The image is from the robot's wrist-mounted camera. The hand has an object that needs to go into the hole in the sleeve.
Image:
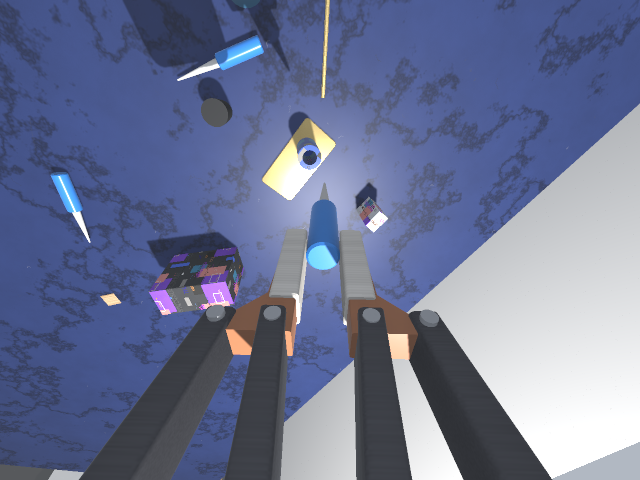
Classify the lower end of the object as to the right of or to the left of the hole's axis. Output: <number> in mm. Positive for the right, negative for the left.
4.8

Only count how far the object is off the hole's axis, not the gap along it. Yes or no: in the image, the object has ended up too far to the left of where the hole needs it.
No

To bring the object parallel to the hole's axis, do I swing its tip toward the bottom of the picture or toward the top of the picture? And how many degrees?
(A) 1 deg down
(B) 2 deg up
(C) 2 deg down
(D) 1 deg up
C

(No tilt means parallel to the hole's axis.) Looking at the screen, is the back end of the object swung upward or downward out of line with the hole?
downward

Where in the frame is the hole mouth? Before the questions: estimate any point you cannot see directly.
(309, 157)

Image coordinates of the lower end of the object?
(324, 183)

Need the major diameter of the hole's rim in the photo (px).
15 px

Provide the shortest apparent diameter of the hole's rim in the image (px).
14 px

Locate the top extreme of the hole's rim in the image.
(309, 150)

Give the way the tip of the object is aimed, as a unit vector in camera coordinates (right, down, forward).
[0.02, -0.53, 0.85]

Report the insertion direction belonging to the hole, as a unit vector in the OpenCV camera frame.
[-0.10, -0.50, 0.86]

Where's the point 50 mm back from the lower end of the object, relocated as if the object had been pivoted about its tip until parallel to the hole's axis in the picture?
(335, 212)

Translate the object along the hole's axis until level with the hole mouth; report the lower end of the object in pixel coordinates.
(314, 157)
